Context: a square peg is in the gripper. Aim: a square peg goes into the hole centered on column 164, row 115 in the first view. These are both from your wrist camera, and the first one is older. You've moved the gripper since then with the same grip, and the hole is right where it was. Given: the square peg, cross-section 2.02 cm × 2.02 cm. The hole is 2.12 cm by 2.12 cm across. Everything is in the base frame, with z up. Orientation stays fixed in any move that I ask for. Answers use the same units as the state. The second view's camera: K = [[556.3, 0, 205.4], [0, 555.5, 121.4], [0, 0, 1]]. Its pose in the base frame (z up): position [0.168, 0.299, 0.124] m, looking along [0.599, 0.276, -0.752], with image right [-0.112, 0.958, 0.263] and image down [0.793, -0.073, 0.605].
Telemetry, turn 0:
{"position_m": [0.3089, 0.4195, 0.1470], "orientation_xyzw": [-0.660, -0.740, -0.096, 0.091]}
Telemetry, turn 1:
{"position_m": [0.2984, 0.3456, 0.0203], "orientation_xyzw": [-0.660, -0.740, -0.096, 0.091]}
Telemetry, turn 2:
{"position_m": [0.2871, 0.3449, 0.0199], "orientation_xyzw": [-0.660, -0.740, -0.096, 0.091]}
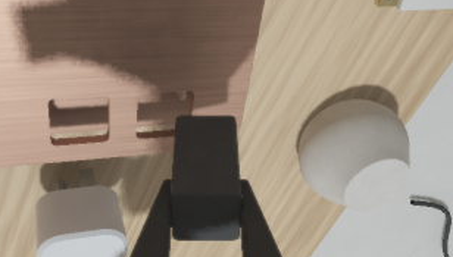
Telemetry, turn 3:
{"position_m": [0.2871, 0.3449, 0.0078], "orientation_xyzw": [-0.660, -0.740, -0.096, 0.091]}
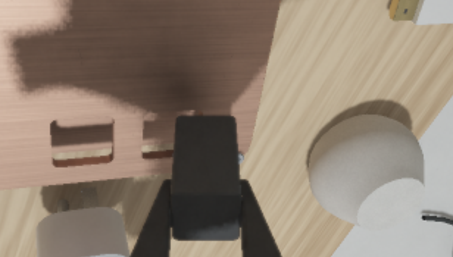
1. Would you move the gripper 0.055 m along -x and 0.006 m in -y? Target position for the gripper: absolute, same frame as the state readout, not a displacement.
[0.2321, 0.3389, 0.0078]
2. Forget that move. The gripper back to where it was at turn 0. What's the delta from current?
[0.0218, 0.0746, 0.1392]
